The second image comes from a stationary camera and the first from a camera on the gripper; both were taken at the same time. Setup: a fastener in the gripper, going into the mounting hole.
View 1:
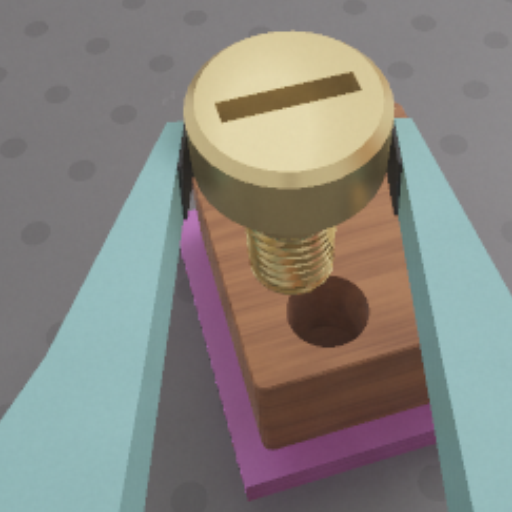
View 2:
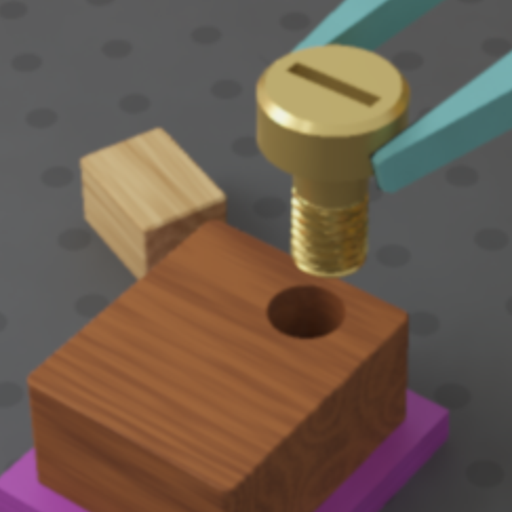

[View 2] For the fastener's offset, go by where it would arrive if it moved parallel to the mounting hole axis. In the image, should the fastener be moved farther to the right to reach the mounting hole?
No

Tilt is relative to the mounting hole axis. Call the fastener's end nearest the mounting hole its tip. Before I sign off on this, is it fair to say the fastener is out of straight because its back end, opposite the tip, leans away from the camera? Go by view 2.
Yes

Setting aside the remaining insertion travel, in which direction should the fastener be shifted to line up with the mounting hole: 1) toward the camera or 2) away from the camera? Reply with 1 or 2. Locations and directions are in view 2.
2

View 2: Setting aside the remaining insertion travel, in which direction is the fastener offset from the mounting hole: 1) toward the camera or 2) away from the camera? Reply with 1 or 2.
1
